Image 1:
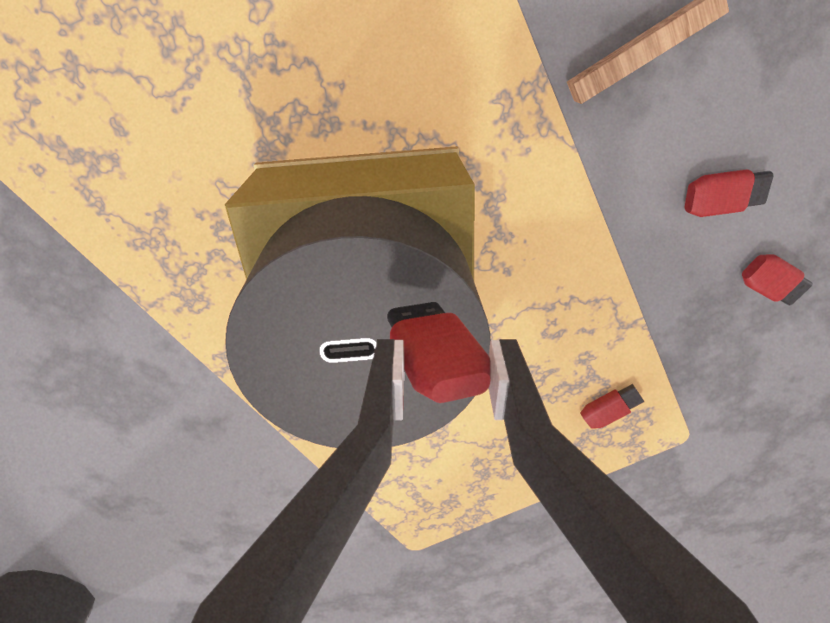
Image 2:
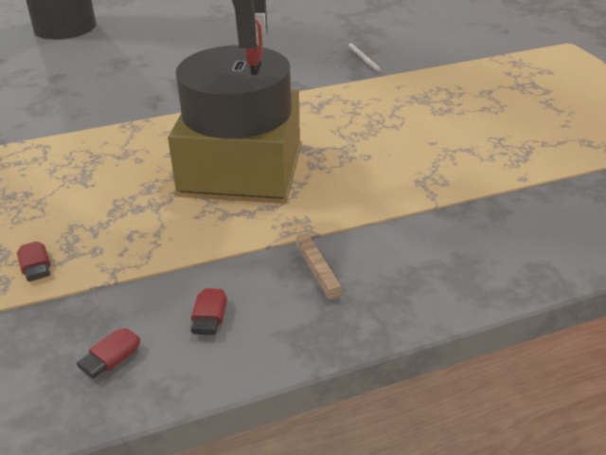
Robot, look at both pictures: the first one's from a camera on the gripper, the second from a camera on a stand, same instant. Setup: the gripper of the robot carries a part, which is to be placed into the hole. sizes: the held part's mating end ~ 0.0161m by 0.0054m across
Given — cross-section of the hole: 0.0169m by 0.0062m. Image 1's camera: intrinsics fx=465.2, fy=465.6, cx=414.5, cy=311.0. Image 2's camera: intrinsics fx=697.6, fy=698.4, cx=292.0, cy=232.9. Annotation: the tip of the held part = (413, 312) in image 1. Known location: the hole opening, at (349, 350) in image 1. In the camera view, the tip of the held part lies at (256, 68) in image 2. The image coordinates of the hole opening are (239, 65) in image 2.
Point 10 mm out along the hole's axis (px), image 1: (347, 369)
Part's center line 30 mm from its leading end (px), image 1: (450, 370)
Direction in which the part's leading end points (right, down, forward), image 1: [-0.30, -0.46, 0.83]
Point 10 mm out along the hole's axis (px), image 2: (238, 53)
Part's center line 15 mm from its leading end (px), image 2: (254, 51)
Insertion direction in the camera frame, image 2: [0.02, 0.79, 0.61]
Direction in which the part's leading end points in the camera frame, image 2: [0.03, 0.61, 0.79]
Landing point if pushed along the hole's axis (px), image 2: (256, 79)
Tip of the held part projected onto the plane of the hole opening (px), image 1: (412, 297)
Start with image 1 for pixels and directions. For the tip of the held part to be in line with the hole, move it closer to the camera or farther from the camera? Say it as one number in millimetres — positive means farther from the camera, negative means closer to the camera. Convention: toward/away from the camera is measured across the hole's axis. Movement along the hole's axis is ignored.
20.4
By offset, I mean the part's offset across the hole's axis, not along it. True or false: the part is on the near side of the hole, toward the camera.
True
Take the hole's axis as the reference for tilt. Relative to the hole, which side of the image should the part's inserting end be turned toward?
Right
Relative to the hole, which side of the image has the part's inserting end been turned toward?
Left
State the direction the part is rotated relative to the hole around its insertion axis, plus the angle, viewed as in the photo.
clockwise, 3.7°
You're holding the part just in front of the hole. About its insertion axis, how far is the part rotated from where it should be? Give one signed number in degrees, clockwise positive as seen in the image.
+3.7°
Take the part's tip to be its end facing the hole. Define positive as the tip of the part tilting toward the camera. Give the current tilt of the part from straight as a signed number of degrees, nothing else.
-3.2
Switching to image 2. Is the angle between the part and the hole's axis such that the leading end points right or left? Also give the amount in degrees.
Right, 1.7 degrees
